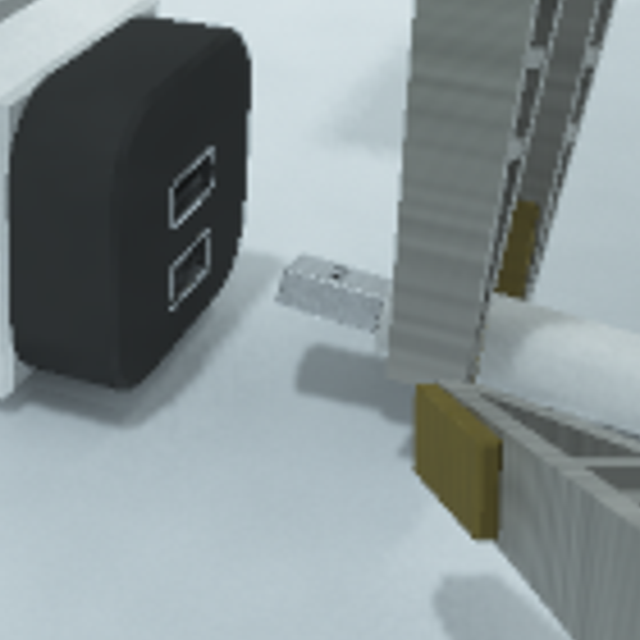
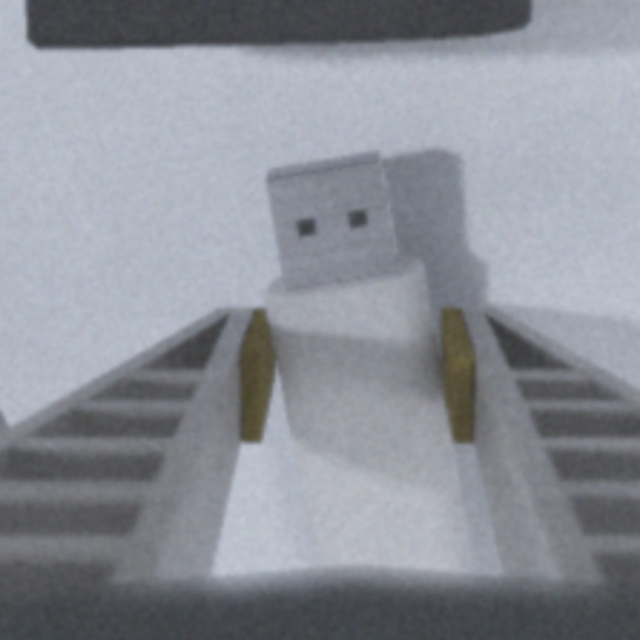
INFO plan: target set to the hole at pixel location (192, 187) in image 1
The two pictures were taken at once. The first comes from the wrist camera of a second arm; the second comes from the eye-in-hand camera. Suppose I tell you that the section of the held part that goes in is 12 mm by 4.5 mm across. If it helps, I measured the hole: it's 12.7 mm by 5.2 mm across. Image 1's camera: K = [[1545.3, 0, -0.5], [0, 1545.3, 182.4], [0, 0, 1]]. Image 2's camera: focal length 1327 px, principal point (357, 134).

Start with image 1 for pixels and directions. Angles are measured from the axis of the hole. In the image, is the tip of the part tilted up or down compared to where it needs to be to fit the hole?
up
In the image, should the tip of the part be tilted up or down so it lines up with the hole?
down
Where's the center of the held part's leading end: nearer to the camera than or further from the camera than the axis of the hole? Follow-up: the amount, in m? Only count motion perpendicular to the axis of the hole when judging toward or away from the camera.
further, 0.0037 m
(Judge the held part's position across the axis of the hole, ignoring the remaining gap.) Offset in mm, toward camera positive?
-3.7 mm
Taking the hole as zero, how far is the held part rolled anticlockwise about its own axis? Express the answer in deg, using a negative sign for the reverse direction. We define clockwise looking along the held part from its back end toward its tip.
-17
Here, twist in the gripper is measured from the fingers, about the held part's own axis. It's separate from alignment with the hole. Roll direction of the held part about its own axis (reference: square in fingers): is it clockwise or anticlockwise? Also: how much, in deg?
clockwise, 1°
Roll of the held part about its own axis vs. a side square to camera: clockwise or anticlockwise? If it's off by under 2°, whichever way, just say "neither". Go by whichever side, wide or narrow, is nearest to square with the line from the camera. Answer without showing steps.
anticlockwise
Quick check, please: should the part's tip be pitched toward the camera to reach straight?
No
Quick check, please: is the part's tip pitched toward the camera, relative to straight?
Yes
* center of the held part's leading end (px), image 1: (288, 276)
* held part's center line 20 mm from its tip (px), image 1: (453, 327)
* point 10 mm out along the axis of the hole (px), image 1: (270, 202)
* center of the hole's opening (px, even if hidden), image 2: (291, 39)
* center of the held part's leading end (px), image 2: (322, 163)
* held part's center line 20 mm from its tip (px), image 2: (355, 347)
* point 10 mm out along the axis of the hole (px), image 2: (295, 145)
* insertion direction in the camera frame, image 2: [-0.04, -0.99, -0.10]
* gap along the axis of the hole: 0.0130 m
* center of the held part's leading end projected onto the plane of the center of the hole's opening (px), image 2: (317, 36)
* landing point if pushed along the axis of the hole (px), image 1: (188, 255)
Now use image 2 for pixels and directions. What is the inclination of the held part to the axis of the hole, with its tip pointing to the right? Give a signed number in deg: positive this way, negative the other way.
-8
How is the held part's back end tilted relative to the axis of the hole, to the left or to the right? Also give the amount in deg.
right, 8°
